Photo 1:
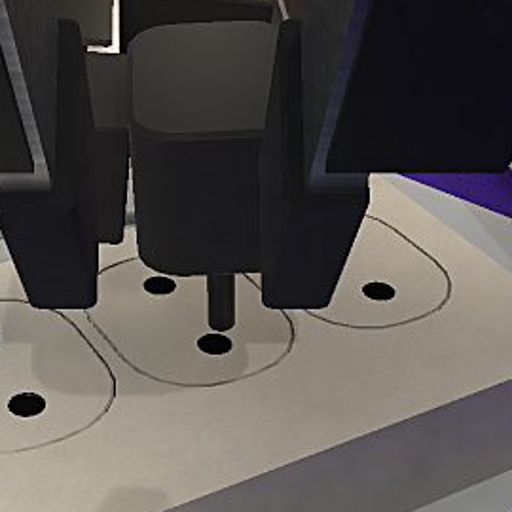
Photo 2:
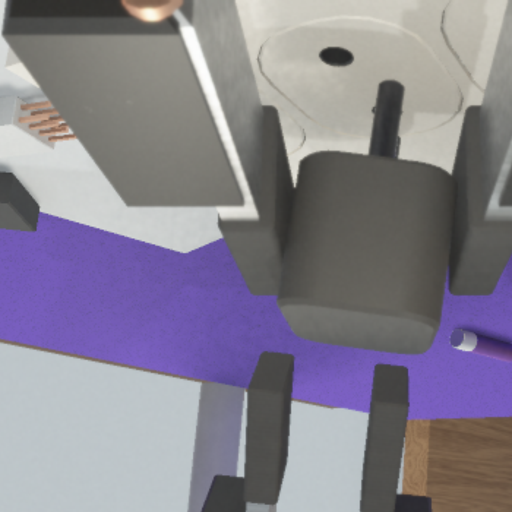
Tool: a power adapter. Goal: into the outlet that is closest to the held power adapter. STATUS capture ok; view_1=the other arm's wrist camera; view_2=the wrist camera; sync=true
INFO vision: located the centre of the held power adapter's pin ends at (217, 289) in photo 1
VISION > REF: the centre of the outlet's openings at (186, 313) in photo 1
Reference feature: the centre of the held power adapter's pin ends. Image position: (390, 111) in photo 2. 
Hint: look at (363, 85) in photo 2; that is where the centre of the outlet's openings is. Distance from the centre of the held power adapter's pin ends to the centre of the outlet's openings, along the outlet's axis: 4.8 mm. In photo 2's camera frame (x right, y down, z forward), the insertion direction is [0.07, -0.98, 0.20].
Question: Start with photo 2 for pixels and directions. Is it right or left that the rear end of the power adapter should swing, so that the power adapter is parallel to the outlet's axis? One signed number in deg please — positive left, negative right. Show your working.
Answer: Tip at (390, 111)
30 mm back along its center line: (366, 277)
If it were straight, that would be at (379, 276)
The difference has a component of 12.6 px left
At about 5.96 px/mm, that's 12.6 / 5.96 = 2.1 mm
Its rear end leans asin(2.1 / 30) = 4° that way, so its tip points right
Answer: -4
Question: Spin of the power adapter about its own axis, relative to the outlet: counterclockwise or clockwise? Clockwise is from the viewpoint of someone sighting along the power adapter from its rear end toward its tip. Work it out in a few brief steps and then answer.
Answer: Across its tip, its midline runs from (379, 110) to (402, 113)
Matched to the outlet, that would run from (380, 113) to (401, 110)
So it's rolled about 27° clockwise
Answer: Clockwise
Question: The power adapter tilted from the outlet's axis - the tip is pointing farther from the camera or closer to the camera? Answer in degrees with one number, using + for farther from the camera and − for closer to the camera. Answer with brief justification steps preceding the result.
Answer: If it were straight, the power adapter would be seen about 61° from end-on
It's seen about 64° from end-on
Its rear end leans 64 - 61 = 3° farther from the camera, so its tip points closer to the camera
Answer: -3
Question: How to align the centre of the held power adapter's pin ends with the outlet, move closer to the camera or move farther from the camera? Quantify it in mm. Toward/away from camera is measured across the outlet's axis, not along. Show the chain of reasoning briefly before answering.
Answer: Photo 2: tip at (390, 111), outlet at (363, 85)
Photo 1: tip at (217, 289), outlet at (186, 313)
Let g be the gap along the axis, d the offset away from photo 2's camera, and s the offset to the right in photo 2
s ≈ 5.1 mm
In photo 2 it looks 3.9 mm out along the axis: 0.86 g + 0.51 d - 0.01 s = 3.9
In photo 1 it looks 4.3 mm out along the axis: 0.81 g - 0.59 d + 0.02 s = 4.3
Solving: g = 4.9 mm, d = -0.4 mm
Answer: Farther, 0.4 mm
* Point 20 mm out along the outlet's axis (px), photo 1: (191, 212)
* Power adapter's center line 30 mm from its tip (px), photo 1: (215, 131)
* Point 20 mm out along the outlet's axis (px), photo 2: (355, 192)
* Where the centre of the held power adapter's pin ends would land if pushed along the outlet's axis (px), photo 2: (392, 86)
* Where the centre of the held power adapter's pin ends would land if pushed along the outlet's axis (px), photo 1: (216, 313)
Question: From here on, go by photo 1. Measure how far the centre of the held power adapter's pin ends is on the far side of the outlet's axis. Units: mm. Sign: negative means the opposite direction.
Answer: 0.7
